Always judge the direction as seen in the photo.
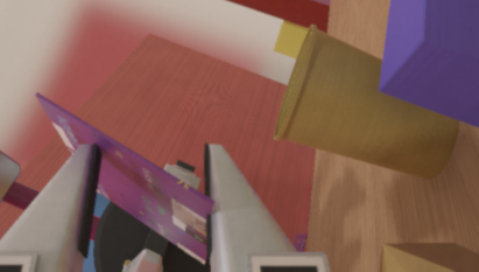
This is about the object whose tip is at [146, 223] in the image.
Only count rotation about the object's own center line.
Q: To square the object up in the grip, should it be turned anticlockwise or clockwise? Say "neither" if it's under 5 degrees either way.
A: Anticlockwise
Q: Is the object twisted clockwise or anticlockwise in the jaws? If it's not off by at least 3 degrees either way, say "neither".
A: Clockwise
